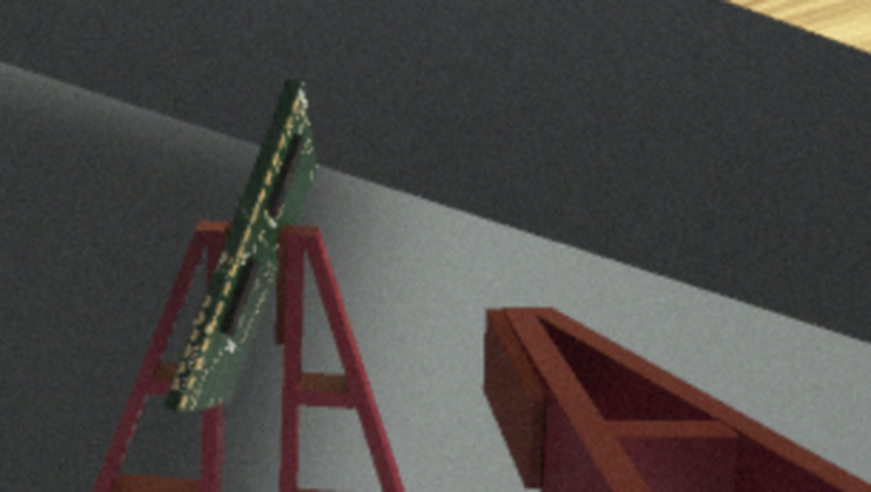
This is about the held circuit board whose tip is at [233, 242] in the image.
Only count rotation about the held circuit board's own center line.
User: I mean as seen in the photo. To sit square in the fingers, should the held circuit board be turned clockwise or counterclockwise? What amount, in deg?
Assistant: Counterclockwise, 18°
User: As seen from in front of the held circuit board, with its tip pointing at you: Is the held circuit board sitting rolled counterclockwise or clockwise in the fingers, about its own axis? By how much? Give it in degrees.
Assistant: Clockwise, 18°
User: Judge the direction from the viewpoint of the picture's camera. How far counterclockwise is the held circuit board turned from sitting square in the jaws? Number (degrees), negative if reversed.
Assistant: -18
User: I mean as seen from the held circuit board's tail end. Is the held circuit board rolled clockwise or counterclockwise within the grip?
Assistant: Counterclockwise
